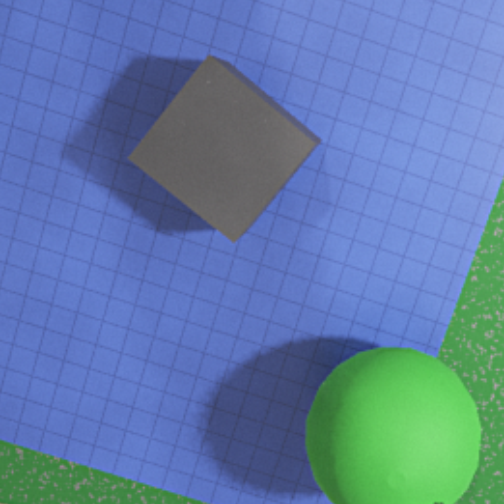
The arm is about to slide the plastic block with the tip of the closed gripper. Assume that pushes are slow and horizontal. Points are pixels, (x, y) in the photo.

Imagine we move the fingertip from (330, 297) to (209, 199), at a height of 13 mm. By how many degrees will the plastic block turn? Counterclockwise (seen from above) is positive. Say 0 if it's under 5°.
-36

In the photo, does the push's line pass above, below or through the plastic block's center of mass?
Below it

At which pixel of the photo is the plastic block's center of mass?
(231, 148)
